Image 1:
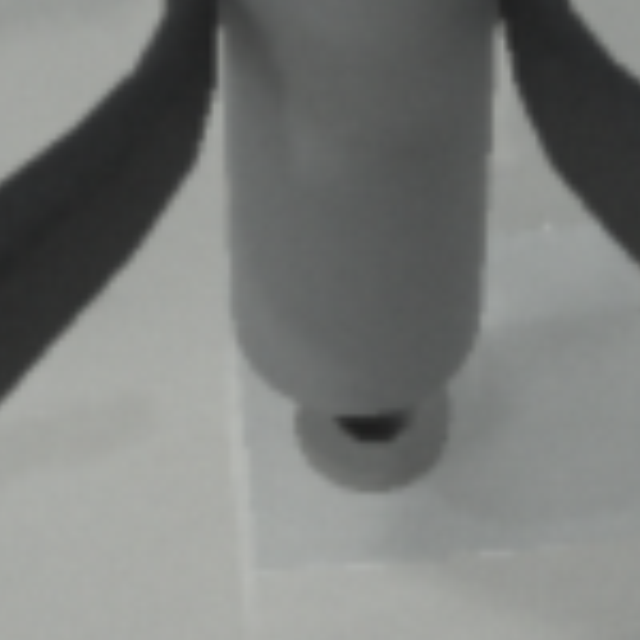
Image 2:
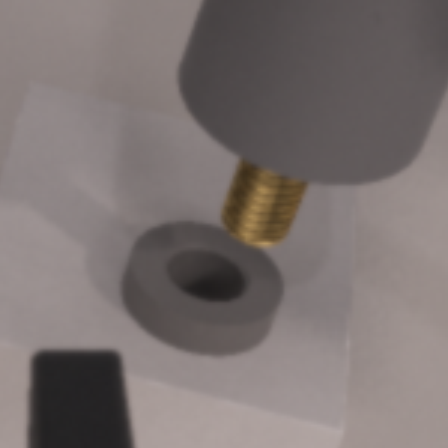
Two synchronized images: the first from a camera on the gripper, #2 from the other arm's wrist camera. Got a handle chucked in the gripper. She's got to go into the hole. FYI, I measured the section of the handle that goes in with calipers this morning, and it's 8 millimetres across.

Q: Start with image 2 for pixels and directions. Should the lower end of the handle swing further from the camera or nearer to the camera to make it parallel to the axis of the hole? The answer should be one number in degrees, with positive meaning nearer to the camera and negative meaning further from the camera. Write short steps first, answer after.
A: If it were straight, the handle would be seen about 54° from end-on
It's seen about 51° from end-on
Its back end leans 54 - 51 = 3° nearer to the camera, so its lower end points further from the camera
Answer: 3
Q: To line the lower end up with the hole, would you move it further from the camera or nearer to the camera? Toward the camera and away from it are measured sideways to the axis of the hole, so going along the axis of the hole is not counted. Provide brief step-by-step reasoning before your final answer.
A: Image 2: lower end at [253, 223], hole at [207, 272]
Image 1: lower end at [355, 385], hole at [374, 406]
Let g be the gap along the axis, d the offset away from image 2's camera, and s the offset to the right in image 2
s ≈ 3.1 mm
In image 2 it looks 6.6 mm out along the axis: 0.79 g + 0.62 d - 0.01 s = 6.6
In image 1 it looks -2.4 mm across the axis (right is positive): 0.99 d + 0.12 s = -2.4
Solving: g = 10.6 mm, d = -2.8 mm
Answer: further
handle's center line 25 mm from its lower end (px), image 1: [357, 268]
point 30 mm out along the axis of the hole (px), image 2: [281, 56]
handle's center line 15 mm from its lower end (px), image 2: [294, 118]
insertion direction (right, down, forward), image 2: [-0.15, 0.72, 0.67]
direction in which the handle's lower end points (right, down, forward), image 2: [-0.15, 0.68, 0.71]
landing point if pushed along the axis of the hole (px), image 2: [228, 295]
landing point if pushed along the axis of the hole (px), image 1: [350, 429]
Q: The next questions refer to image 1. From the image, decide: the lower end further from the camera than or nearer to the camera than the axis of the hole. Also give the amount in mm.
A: 3.4 mm nearer
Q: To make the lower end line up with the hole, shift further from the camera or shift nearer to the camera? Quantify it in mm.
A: 3.4 mm further
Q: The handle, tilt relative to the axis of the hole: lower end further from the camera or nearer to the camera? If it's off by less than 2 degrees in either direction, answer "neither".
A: neither
